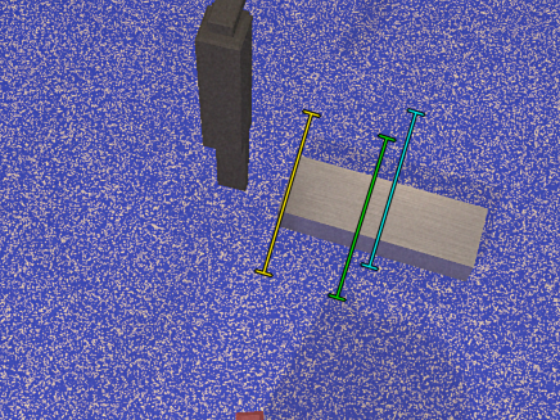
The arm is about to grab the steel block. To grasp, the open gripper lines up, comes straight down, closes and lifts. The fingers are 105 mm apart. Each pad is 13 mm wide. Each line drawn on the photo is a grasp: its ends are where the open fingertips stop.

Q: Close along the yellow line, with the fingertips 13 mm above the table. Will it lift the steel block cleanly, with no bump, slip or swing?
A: No
